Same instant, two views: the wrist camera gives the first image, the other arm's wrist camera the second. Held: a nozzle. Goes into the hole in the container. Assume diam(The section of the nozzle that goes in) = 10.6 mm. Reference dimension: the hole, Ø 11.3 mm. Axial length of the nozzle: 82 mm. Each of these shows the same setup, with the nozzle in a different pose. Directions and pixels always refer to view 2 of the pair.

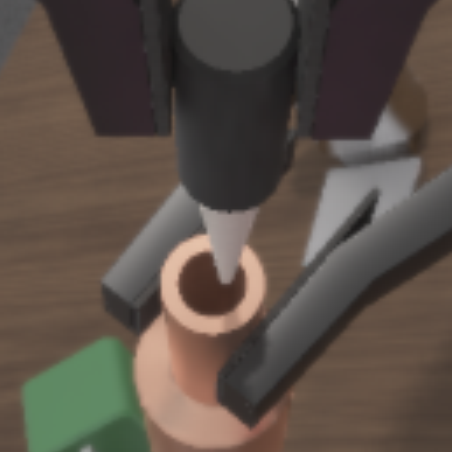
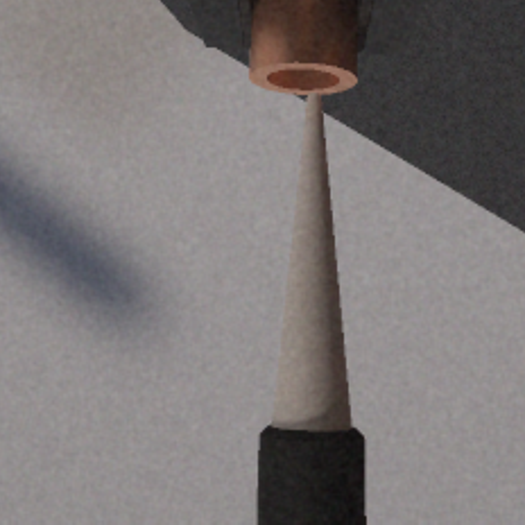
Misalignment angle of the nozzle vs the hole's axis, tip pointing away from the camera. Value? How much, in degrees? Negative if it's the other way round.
-0.1
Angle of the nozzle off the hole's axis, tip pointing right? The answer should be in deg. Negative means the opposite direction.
-0.9
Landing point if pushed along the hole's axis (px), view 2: (314, 77)

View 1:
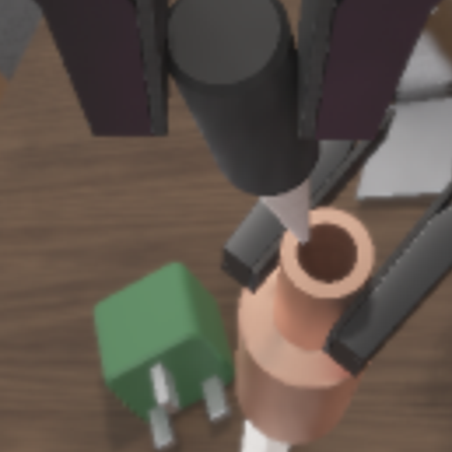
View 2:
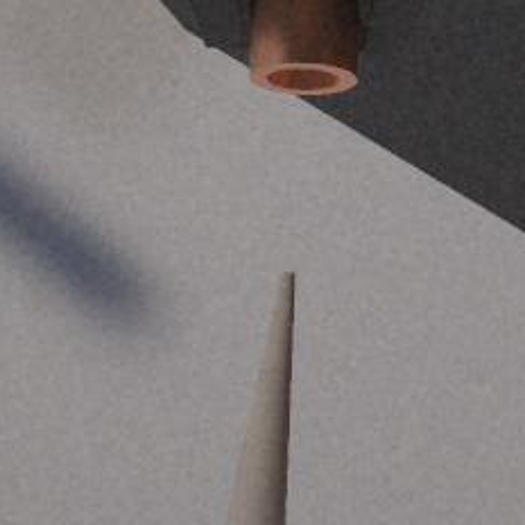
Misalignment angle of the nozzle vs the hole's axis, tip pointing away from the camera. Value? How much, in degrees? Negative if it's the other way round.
-6.8
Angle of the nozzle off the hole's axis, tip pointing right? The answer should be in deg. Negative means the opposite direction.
5.9
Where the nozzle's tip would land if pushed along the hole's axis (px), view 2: (294, 93)

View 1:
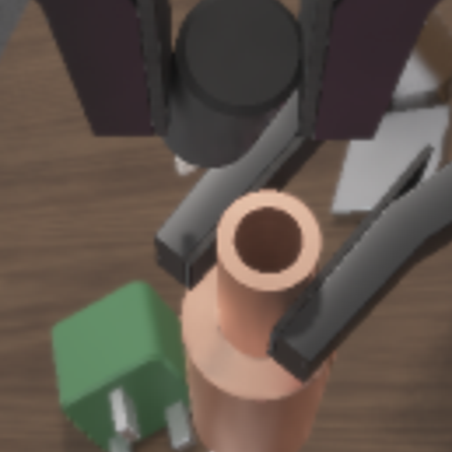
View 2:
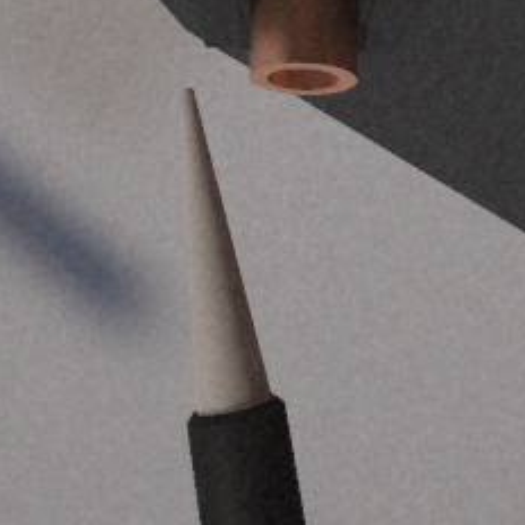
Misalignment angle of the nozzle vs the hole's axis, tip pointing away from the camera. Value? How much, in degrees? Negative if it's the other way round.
-5.0
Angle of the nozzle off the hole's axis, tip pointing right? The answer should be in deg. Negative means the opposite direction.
-13.1
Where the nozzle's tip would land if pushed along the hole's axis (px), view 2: (187, 75)
